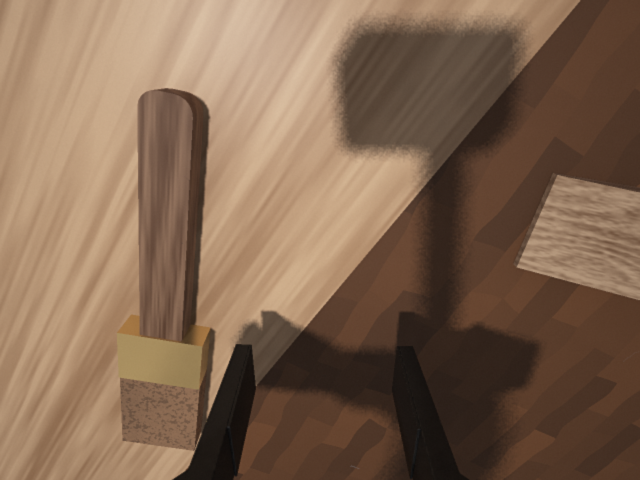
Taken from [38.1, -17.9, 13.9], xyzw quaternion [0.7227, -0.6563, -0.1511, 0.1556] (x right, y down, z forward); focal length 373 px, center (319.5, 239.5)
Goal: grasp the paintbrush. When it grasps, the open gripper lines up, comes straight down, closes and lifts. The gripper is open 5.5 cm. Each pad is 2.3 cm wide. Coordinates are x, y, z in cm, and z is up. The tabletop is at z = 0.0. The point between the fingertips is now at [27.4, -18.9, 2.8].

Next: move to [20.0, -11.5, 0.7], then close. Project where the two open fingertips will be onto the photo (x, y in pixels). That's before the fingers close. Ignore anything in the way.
[117, 433] and [222, 435]

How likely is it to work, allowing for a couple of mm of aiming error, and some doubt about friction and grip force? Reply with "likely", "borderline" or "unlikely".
likely

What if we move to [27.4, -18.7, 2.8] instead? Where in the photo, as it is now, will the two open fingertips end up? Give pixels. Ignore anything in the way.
[248, 366] and [388, 368]
